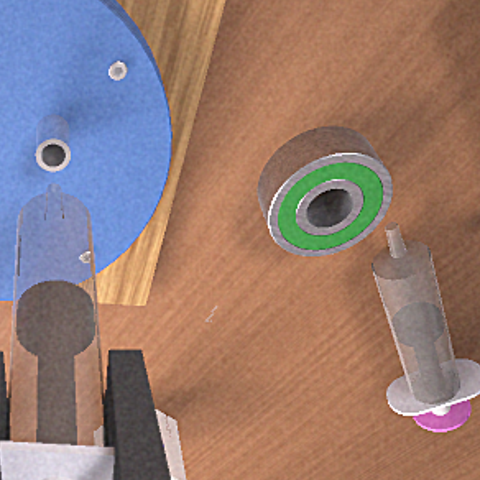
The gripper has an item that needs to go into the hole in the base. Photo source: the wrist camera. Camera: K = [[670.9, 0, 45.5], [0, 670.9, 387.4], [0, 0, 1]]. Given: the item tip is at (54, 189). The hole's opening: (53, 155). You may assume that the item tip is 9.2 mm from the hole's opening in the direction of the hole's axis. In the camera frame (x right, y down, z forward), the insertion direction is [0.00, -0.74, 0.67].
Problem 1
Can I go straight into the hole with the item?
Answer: Not yet. Shift the item 3.7 mm to the near side. Then slide it straight in.
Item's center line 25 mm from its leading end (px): (54, 253)
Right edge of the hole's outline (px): (65, 155)
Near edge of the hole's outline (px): (53, 144)
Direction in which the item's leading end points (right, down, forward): [0.00, -0.74, 0.67]
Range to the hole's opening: 17.3 cm
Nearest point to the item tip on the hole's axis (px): (53, 175)
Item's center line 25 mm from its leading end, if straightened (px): (54, 253)
